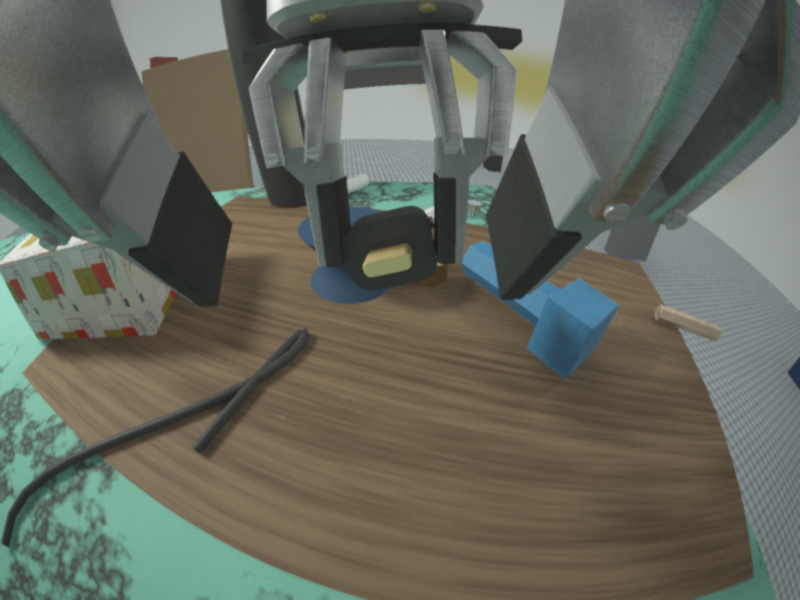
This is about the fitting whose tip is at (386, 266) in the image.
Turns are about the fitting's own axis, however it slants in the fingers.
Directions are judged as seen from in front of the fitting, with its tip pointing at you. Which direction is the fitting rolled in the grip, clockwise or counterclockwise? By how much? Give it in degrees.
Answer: 12 degrees counterclockwise

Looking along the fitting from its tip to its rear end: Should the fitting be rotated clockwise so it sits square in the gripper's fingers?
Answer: yes

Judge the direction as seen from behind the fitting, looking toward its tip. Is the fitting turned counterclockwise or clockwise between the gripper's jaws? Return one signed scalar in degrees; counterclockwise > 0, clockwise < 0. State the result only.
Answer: -12
